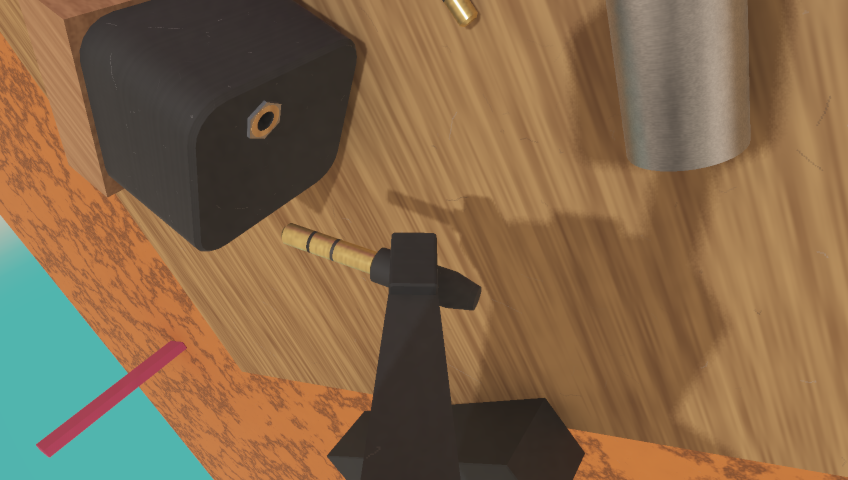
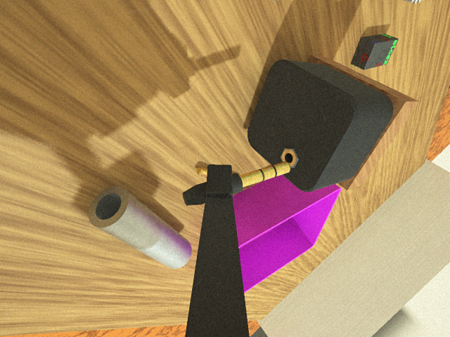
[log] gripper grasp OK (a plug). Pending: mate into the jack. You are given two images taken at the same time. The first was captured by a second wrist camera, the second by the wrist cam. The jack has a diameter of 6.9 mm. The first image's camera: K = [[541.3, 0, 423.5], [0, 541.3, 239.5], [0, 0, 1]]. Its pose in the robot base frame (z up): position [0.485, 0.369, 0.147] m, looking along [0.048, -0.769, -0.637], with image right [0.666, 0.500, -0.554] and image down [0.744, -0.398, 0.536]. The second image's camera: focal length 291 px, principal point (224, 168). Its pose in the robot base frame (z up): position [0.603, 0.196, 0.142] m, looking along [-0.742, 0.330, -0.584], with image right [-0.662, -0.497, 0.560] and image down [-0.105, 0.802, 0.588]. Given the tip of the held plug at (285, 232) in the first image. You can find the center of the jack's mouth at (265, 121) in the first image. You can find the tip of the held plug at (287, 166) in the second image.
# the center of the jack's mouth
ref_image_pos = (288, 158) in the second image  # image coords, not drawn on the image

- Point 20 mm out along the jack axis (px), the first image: (315, 158)
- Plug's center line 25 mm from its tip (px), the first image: (362, 259)
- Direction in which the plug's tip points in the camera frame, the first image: [-0.91, -0.29, 0.29]
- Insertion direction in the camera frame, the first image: [-0.79, -0.59, 0.19]
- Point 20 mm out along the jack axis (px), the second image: (267, 162)
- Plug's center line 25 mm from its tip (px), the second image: (247, 179)
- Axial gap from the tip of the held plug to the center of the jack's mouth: 28 mm
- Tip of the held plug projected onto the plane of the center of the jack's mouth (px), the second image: (318, 159)
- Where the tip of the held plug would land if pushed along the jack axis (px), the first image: (216, 177)
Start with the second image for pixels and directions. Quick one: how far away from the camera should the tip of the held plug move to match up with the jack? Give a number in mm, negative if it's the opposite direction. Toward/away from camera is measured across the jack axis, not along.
+22
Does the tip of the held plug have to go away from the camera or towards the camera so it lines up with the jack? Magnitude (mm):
Away, 22 mm
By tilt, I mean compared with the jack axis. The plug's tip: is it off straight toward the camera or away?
Toward, by 19°.
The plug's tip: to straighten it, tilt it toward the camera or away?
Away, by 19°.
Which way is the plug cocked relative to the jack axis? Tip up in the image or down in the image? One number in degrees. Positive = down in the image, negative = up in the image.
-5
